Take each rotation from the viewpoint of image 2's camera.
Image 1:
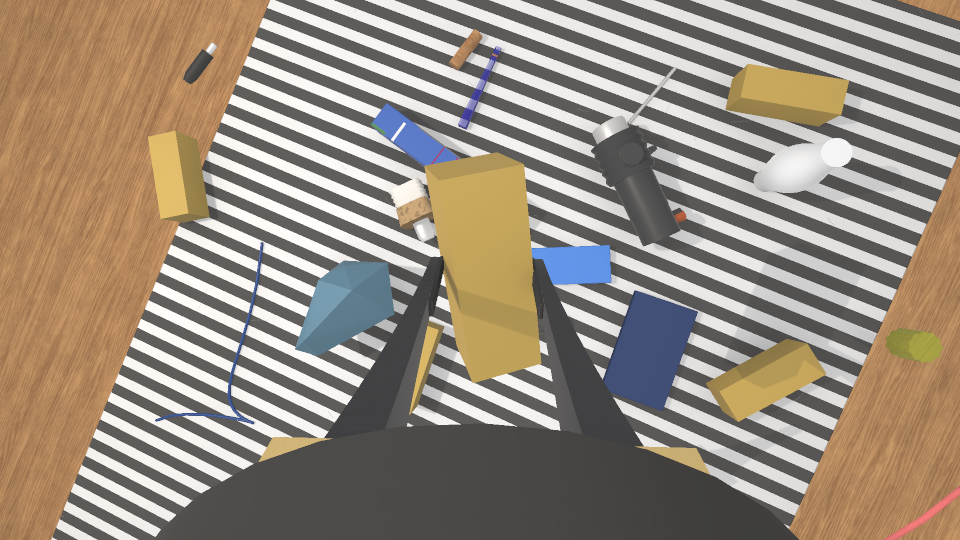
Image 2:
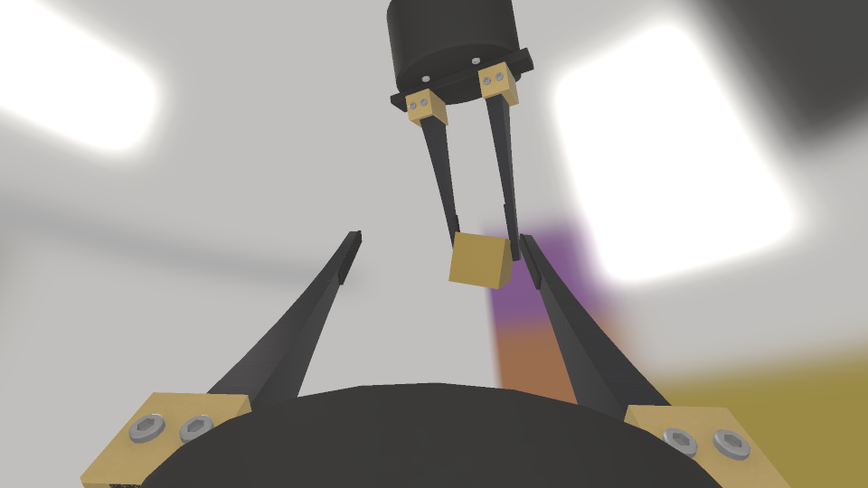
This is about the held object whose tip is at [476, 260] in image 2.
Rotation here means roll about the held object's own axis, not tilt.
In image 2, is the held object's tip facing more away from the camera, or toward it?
toward

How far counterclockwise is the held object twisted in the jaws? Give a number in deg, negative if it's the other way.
-17
